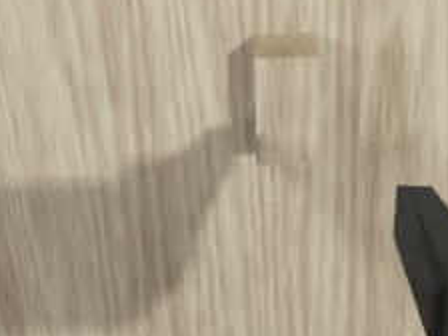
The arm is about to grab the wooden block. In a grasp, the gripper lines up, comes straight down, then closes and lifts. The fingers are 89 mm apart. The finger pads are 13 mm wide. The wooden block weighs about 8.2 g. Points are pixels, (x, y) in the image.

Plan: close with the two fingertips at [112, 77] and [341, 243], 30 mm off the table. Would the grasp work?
No
